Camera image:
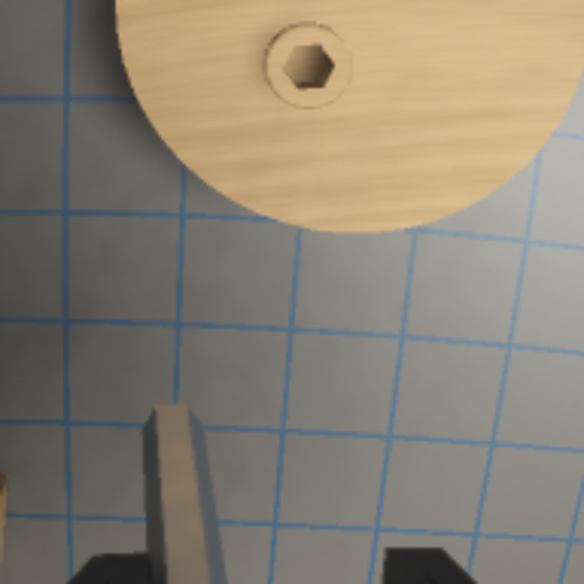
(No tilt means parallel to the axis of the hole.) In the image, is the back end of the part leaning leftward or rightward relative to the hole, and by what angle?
Rightward, 5°

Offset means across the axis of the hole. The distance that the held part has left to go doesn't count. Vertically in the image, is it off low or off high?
Low

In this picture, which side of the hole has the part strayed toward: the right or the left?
It has strayed toward the left.

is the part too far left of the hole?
yes

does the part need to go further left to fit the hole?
no
